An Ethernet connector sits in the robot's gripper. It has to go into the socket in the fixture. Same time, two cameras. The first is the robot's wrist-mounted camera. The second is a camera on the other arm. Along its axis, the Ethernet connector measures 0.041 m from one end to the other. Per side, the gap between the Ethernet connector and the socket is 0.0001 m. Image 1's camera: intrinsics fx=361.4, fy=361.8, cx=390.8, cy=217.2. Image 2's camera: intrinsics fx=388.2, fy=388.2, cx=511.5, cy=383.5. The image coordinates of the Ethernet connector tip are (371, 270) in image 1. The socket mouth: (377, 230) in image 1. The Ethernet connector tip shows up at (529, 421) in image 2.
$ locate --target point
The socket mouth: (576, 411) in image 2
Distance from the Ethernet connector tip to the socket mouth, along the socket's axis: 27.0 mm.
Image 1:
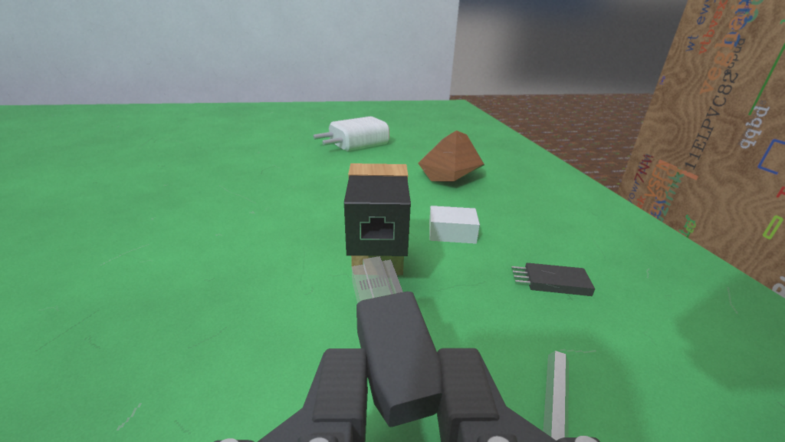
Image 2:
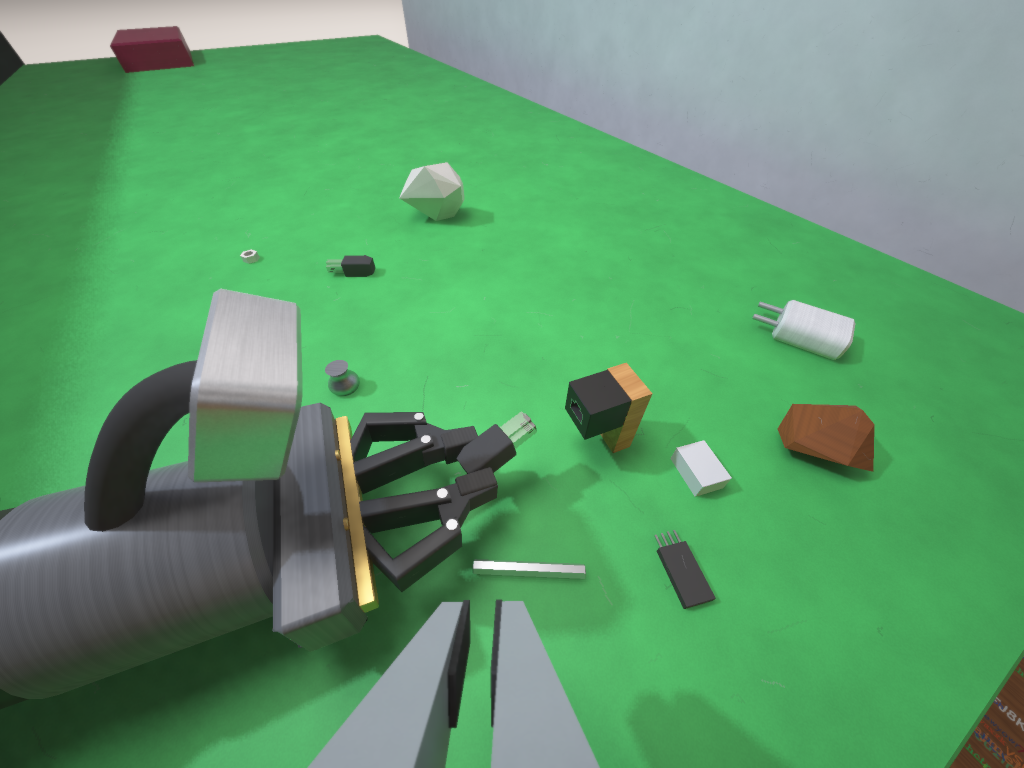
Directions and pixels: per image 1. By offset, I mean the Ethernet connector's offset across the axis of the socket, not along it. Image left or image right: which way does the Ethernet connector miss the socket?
Image left

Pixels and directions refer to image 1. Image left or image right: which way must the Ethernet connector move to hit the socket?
Image right

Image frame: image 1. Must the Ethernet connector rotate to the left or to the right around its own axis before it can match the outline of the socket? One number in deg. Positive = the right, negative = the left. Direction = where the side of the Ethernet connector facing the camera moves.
0

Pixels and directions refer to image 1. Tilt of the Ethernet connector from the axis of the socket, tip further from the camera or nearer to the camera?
Nearer

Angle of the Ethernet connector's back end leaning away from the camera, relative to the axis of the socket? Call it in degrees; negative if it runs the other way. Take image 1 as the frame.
10

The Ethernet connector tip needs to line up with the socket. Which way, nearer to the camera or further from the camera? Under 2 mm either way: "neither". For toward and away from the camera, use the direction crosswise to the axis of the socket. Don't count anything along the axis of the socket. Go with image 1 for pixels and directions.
Further

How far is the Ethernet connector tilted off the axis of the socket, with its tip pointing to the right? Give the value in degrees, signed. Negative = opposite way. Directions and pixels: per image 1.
-15
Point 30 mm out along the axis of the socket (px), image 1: (375, 285)
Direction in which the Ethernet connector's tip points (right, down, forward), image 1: [-0.27, -0.63, 0.73]
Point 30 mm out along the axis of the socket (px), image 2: (525, 428)
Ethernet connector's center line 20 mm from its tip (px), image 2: (498, 444)
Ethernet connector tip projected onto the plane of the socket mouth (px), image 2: (576, 405)
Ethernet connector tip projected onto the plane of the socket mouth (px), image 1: (373, 223)

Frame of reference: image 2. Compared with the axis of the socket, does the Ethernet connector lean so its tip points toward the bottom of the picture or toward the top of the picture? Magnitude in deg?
18° up

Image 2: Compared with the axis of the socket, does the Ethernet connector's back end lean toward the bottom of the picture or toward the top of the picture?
Down
